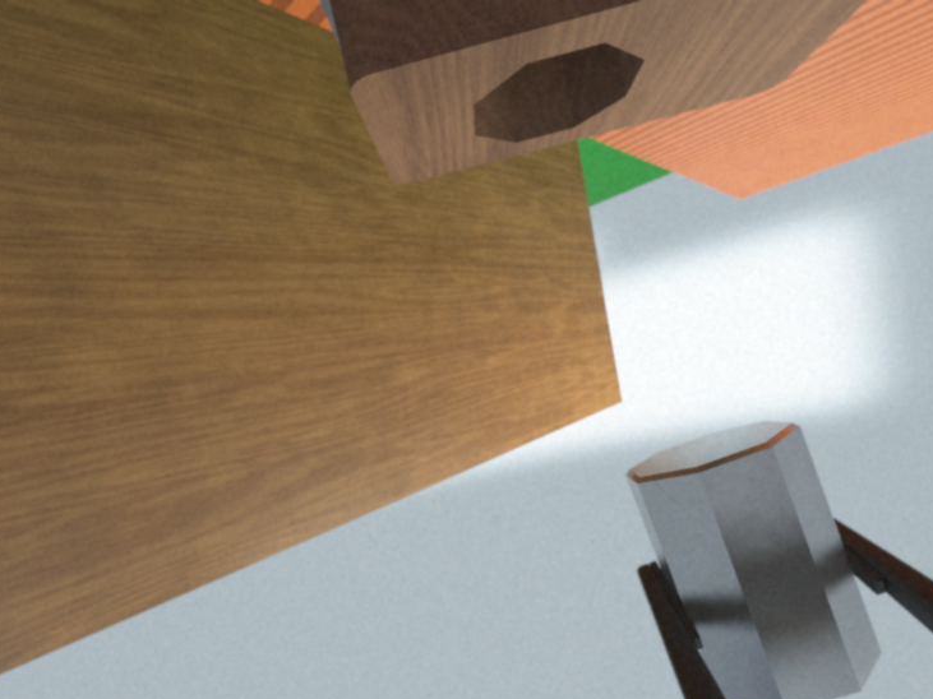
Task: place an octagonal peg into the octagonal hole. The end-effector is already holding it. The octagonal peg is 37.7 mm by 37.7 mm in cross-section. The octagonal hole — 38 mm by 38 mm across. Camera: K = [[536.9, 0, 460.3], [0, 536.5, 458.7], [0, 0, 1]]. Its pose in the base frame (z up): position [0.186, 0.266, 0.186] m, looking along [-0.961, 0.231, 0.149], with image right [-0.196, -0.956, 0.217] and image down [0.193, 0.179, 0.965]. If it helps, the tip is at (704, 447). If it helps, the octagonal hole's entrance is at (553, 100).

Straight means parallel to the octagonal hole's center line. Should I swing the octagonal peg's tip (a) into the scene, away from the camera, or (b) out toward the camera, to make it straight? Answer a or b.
b

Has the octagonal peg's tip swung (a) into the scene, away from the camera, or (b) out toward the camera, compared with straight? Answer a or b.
a

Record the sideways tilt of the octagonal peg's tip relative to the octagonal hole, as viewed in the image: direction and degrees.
Left, 10°

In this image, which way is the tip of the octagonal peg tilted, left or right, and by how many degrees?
Left, 10 degrees

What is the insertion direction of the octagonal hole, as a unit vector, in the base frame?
[0.00, 0.00, -1.00]

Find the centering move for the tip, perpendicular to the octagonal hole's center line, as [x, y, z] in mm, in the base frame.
[-2.4, 20.3, 0.0]

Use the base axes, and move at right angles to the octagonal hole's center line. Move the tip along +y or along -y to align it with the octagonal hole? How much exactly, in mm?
+y, 20 mm

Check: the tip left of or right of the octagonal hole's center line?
right

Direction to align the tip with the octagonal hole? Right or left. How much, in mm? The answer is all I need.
left, 20 mm

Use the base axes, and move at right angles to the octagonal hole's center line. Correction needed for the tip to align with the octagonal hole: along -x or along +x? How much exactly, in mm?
-x, 2 mm

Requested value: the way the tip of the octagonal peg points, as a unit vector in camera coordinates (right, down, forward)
[-0.37, -0.93, -0.05]

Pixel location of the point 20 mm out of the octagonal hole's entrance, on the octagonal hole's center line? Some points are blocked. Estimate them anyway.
(569, 189)

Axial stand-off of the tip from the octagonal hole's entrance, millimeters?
87 mm

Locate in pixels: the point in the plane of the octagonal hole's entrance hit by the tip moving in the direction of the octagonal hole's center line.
(645, 64)

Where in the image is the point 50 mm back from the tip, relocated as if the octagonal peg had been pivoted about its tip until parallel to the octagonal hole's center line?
(732, 634)

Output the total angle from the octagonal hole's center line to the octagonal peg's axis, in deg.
11°
